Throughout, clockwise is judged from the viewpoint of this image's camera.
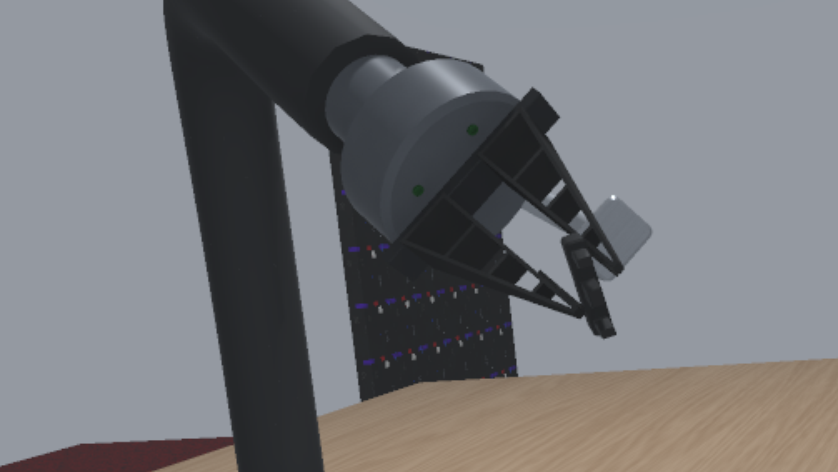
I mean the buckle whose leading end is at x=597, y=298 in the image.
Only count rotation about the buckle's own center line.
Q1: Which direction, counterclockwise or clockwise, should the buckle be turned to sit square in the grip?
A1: Counterclockwise

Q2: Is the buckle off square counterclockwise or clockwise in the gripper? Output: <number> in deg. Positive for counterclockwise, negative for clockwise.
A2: -30
